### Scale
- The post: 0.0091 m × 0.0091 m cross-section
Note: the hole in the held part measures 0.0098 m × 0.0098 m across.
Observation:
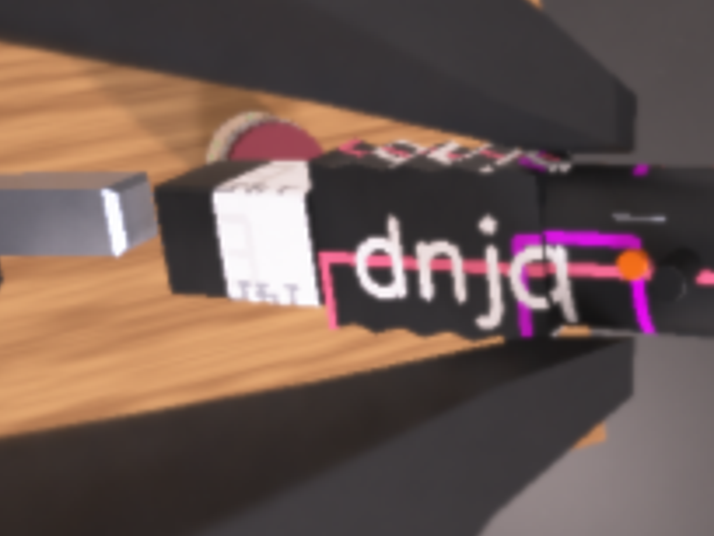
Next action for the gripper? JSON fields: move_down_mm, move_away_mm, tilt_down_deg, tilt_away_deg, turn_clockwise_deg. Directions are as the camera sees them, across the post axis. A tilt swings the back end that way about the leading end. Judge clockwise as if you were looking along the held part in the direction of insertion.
{"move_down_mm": -1.6, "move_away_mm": -1.2, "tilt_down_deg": -3, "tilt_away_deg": 3, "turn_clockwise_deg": 1}
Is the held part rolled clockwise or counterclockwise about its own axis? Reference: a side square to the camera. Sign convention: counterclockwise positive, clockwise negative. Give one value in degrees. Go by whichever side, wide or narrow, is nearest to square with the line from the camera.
19
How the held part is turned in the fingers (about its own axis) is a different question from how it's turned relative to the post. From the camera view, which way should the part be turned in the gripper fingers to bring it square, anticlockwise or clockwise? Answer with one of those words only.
clockwise
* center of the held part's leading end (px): (196, 225)
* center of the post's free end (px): (137, 212)
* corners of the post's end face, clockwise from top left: (116, 194), (148, 180), (158, 230), (126, 245)
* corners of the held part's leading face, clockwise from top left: (149, 186), (221, 156), (238, 260), (169, 296)
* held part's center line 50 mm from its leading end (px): (545, 244)
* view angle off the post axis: 53°
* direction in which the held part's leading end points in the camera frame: [-0.93, -0.05, 0.37]
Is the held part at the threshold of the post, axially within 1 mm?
no
